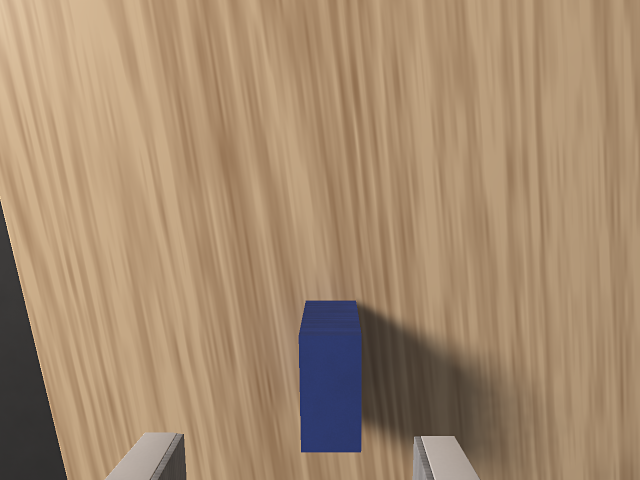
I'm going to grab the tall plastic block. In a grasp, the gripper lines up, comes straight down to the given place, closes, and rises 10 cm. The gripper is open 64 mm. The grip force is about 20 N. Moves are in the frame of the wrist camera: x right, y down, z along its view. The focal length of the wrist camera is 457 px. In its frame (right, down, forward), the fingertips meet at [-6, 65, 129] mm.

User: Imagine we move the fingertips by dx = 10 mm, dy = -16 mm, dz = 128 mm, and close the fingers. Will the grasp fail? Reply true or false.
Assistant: false

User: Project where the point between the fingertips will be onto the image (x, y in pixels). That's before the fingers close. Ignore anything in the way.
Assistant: [327, 327]

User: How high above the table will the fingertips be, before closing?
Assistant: 36 mm

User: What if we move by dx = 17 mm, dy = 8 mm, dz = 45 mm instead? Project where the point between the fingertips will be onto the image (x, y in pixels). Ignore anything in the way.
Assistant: [347, 430]

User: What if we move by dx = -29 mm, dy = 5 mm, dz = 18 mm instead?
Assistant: [210, 457]
